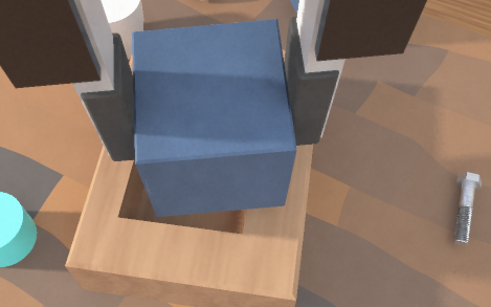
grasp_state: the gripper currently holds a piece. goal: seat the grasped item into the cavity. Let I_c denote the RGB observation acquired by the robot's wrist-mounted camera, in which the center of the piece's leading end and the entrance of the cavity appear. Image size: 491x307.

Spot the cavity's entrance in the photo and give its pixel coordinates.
(191, 171)
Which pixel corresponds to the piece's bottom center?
(215, 154)
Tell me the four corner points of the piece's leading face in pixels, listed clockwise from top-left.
(154, 108), (268, 98), (282, 204), (159, 215)
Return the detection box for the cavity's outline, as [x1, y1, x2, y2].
[117, 116, 259, 234]
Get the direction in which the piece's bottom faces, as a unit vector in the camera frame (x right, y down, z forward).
[0.04, 0.36, 0.93]
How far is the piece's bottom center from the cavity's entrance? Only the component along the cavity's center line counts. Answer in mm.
11 mm
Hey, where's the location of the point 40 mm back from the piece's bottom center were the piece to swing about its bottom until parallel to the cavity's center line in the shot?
(208, 73)
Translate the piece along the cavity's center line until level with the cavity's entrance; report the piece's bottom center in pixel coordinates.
(217, 172)
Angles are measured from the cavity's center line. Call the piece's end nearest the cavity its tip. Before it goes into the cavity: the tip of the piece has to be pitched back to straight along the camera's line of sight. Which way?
Toward the lens
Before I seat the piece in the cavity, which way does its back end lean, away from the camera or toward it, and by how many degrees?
Toward the camera, by 6.8 degrees.
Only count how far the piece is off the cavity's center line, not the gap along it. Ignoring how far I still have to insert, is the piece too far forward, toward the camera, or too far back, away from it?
It's too far forward.
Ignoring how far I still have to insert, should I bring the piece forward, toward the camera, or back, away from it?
I should bring it back.
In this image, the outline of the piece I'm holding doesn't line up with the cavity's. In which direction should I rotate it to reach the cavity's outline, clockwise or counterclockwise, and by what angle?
Clockwise, 13.9°.
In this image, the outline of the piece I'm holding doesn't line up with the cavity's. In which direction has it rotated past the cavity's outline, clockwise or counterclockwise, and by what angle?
Counterclockwise, 13.9°.
